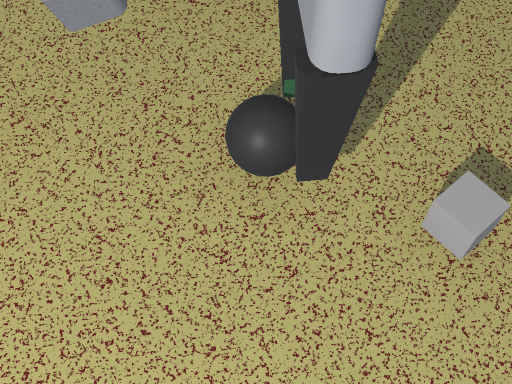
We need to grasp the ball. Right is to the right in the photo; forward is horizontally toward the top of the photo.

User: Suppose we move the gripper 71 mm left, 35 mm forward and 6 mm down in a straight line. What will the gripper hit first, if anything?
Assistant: The ball
